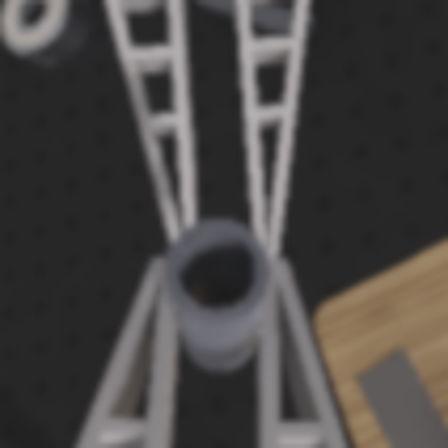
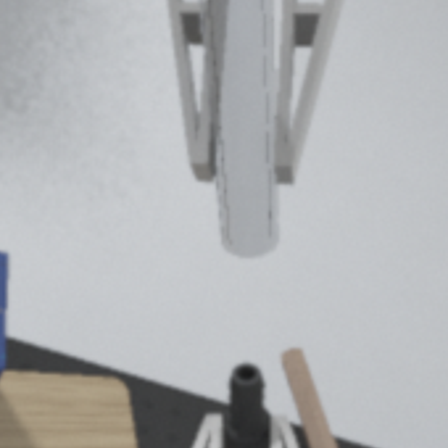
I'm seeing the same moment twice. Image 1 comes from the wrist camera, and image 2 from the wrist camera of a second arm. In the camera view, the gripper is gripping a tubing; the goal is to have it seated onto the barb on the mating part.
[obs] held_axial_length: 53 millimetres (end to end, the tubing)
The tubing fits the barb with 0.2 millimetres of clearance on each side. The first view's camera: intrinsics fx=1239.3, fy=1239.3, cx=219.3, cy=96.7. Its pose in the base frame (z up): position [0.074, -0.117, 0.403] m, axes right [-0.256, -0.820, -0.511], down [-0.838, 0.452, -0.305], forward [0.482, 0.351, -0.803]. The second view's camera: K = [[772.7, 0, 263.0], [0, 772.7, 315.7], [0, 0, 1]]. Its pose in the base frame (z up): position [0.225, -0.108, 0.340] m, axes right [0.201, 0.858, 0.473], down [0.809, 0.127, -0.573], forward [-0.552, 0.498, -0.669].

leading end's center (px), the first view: (219, 332)
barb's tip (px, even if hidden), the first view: (226, 273)
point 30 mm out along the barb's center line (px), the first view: (217, 243)
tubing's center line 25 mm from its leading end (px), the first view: (218, 308)
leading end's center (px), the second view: (250, 240)
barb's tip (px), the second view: (246, 373)
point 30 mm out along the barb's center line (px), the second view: (244, 256)
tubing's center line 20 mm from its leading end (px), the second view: (244, 149)
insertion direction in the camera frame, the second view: [-0.01, 0.73, 0.68]
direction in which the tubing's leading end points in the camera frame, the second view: [0.03, 0.72, 0.69]
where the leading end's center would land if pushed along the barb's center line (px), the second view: (250, 332)
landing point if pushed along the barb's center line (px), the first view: (226, 346)
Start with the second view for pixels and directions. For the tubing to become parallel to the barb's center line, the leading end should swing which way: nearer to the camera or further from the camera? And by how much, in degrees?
1° nearer
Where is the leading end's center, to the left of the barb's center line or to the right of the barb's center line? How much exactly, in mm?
1.0 mm right
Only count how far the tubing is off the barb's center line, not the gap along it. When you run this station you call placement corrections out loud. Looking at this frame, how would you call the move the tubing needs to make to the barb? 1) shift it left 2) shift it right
1
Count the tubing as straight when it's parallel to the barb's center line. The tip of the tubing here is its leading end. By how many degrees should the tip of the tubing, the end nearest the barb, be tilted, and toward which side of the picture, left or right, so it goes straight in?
2° to the left
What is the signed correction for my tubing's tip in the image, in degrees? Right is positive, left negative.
-2°
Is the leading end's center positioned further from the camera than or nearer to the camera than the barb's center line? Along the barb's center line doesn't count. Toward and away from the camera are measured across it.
further
